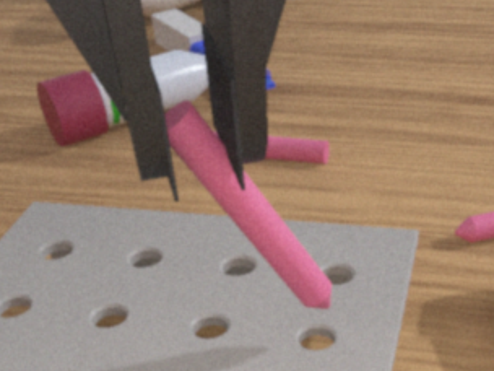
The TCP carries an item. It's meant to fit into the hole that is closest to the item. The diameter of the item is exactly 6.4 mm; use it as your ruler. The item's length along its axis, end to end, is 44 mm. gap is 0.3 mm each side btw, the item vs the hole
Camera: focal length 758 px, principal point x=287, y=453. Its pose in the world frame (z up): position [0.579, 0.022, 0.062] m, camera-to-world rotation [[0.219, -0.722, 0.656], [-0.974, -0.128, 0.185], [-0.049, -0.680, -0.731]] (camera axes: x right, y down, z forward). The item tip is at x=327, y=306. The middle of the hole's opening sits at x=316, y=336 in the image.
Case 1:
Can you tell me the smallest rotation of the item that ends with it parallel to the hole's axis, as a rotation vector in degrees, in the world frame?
[28, 12, 0]
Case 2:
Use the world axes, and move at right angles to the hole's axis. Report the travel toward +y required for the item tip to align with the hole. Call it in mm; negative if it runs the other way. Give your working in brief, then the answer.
Move to the right ≈ -2.1 mm, along [0.20, -0.98, 0.00]
Move away from the viewer ≈ 0.0 mm, along [0.98, 0.20, 0.00]
y: -2.1 × -0.98 + 0.0 × 0.2 = 2.1 mm
Answer: 2.1
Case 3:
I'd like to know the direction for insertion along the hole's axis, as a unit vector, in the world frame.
[0.00, 0.00, -1.00]
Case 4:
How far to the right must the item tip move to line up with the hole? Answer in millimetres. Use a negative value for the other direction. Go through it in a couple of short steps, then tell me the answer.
Leading end at x=327, y=306, hole at x=316, y=336
Gap along the axis ≈ 6.8 mm
Pushed straight in, it lands at x=327, y=336
Its miss has a component of 11.2 px to the right
Scale that way ≈ 5.25 px/mm
Offset = 11.2 / 5.25 = 2.1 mm
Answer: -2.1
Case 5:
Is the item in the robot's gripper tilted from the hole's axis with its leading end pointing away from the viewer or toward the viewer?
away
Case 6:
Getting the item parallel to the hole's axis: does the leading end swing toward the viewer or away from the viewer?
toward
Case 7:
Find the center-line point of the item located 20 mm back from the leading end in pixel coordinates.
x=265, y=230
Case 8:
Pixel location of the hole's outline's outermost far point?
x=316, y=325
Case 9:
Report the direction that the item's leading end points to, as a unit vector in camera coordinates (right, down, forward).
[0.54, 0.50, 0.67]
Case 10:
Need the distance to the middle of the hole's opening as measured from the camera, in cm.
14.6 cm
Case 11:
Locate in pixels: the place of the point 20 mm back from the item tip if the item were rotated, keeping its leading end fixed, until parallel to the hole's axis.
x=325, y=206
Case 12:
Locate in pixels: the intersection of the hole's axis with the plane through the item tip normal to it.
x=315, y=307
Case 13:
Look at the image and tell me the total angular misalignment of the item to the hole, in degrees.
31°
